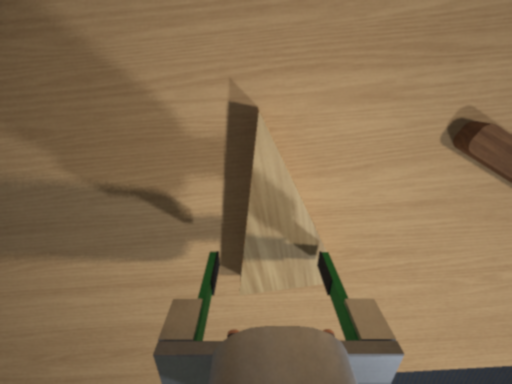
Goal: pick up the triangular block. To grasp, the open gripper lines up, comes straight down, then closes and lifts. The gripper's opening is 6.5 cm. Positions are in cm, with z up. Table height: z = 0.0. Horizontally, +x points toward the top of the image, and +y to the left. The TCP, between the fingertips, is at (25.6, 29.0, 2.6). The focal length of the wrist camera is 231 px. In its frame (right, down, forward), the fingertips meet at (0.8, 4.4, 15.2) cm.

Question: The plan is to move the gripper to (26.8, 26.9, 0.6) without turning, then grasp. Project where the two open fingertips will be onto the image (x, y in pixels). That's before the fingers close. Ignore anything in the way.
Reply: (251, 225) and (342, 225)

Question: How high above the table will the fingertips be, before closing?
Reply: 0.6 cm

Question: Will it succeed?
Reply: No.

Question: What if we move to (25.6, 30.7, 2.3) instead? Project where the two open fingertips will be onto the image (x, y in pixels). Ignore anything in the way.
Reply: (194, 255) and (292, 255)

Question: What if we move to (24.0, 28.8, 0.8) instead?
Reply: (226, 257) and (312, 258)
